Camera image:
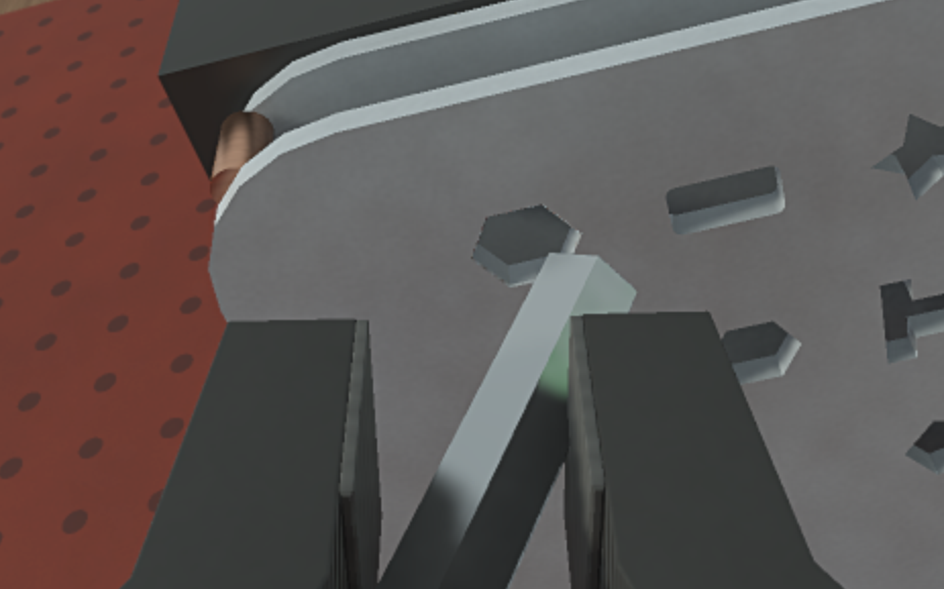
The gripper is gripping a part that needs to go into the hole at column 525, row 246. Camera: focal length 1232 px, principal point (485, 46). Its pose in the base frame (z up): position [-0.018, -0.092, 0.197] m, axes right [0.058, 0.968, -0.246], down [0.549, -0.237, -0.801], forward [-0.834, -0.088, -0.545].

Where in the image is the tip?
(589, 283)

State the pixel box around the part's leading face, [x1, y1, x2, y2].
[549, 253, 631, 313]

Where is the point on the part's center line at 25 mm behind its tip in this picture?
(457, 562)

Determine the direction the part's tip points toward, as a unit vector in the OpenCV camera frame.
[0.41, -0.61, 0.68]

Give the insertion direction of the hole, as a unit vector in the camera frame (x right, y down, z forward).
[-0.06, -0.55, 0.83]

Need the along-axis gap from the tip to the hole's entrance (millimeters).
11.5 mm

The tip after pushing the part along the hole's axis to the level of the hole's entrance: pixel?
(573, 190)

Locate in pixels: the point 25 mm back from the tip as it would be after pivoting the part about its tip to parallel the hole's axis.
(640, 563)

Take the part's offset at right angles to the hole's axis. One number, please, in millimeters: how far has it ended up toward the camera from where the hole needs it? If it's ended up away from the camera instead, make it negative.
+5.7 mm

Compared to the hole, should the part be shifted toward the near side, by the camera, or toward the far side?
Toward the far side, 5.7 mm.

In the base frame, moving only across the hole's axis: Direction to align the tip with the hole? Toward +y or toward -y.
-y

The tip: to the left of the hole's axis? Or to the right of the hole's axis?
right

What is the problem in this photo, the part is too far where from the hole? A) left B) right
B

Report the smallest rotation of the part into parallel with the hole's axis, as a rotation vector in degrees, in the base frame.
[0, -1, 29]

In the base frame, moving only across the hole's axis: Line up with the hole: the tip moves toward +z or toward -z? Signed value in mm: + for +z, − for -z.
-5.2

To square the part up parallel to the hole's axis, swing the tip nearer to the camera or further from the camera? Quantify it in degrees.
further, 5 degrees

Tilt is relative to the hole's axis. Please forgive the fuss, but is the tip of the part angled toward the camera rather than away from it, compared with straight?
Yes

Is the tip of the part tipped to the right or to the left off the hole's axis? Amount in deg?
right, 28 degrees

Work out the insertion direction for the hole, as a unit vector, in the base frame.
[-1.00, 0.00, 0.00]

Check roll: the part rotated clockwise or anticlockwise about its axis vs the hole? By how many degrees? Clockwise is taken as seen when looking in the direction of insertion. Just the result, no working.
anticlockwise, 7 degrees

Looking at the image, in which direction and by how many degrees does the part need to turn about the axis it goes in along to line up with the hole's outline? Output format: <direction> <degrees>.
clockwise 7

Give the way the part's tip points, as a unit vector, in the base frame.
[-0.88, 0.48, 0.02]
